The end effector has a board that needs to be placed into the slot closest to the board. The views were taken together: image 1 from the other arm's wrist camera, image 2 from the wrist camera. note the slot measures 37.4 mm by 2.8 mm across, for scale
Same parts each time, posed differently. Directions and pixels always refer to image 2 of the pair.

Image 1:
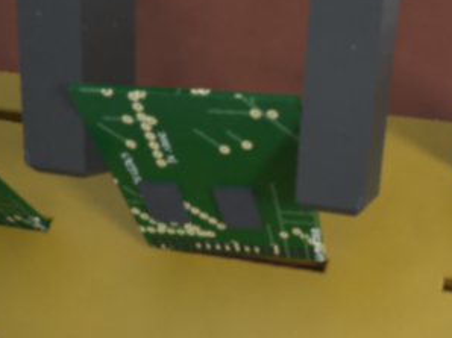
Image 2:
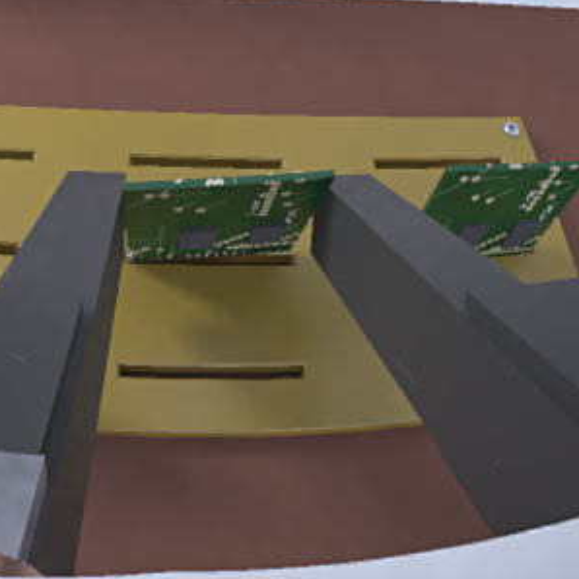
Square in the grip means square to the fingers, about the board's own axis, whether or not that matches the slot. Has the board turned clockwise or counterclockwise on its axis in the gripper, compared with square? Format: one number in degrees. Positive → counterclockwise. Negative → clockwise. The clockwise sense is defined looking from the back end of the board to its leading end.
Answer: 5
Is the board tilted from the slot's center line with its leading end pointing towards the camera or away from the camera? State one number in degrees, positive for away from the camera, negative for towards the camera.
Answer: 11
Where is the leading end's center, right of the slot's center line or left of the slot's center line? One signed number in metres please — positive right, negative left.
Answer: -0.0005
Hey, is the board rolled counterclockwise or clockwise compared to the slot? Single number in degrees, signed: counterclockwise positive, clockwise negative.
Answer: 5
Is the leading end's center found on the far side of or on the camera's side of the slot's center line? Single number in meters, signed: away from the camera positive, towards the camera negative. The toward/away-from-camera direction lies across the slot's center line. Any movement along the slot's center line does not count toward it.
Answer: 0.0003

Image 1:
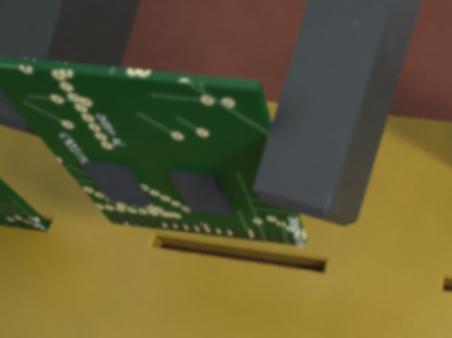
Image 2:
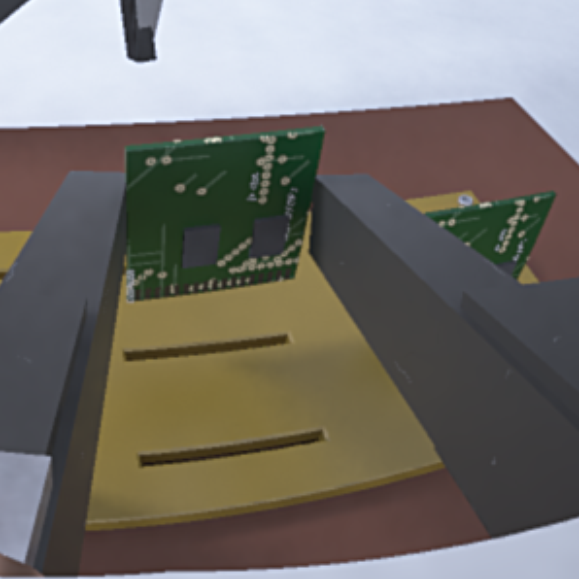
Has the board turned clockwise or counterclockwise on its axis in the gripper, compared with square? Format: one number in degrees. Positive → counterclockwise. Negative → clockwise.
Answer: 11
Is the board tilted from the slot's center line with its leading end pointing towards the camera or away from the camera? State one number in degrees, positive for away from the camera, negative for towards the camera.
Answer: 2
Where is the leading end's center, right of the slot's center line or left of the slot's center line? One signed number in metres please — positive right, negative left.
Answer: -0.0012
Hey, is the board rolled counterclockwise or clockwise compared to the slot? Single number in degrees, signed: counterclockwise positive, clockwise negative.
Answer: 2
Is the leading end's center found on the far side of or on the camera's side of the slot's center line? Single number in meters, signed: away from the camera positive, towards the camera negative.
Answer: 0.0035

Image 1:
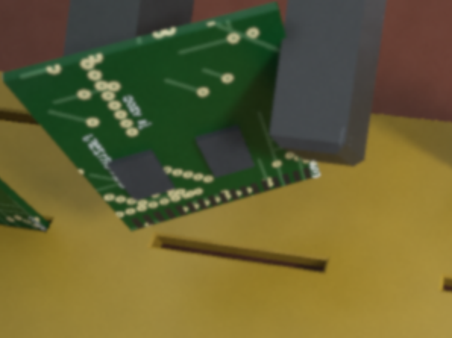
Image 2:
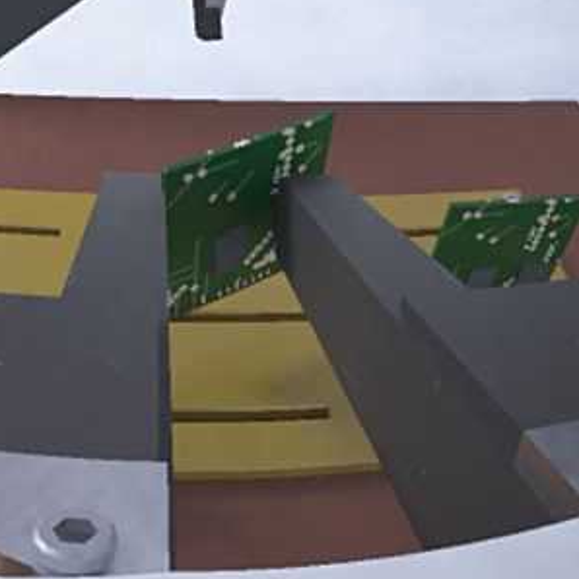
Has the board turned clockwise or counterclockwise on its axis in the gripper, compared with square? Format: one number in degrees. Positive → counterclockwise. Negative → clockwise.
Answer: 29
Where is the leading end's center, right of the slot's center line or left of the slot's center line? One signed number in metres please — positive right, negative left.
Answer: -0.0001
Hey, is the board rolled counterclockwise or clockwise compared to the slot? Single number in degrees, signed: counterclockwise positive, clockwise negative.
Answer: 29
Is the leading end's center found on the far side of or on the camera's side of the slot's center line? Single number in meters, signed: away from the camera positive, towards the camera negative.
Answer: -0.0040

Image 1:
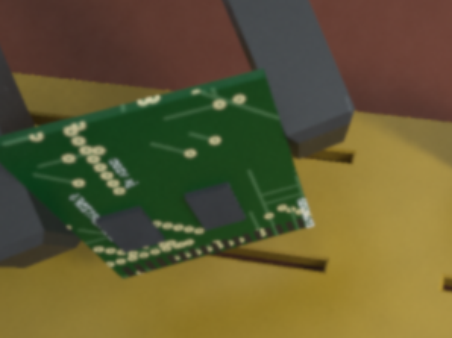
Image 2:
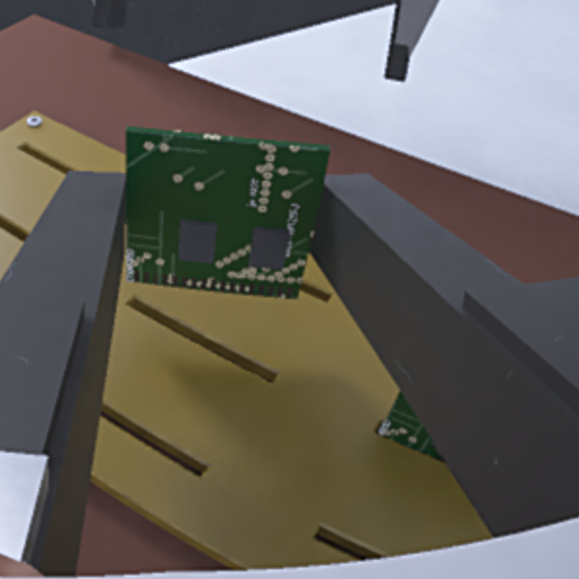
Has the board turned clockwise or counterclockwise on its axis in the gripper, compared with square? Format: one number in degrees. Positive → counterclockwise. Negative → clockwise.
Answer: -8
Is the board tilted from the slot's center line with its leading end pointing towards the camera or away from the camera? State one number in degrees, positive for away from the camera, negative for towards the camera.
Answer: 0
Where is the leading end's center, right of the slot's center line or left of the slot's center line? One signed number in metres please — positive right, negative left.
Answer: 0.0012
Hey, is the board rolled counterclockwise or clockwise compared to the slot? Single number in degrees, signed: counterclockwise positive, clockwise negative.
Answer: 27
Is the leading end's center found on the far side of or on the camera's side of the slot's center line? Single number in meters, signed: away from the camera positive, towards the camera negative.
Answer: 0.0048
